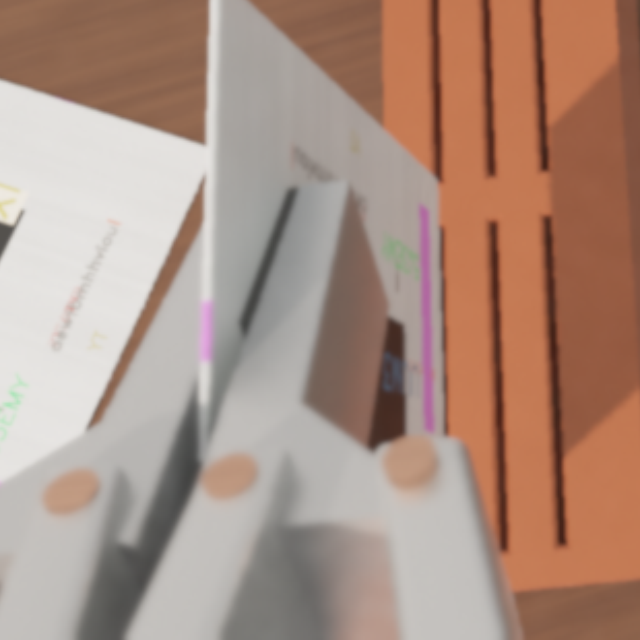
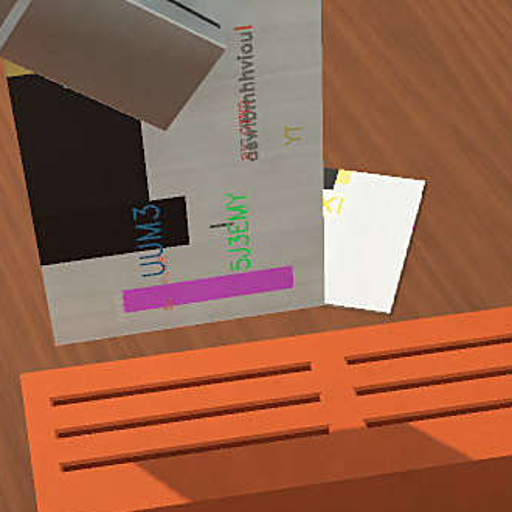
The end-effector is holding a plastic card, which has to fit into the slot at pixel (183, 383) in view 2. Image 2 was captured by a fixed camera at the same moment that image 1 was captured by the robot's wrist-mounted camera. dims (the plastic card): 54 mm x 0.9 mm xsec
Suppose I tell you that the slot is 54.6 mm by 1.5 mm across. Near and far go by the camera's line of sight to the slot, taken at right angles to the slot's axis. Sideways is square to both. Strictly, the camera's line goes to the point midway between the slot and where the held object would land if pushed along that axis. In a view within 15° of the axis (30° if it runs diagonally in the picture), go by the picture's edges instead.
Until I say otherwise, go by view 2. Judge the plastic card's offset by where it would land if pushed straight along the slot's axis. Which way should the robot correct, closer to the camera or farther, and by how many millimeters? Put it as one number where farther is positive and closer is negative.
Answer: +5 mm

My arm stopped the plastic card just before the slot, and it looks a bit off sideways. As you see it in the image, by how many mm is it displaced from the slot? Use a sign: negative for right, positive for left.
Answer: -2 mm

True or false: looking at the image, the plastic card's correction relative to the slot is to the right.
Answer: False
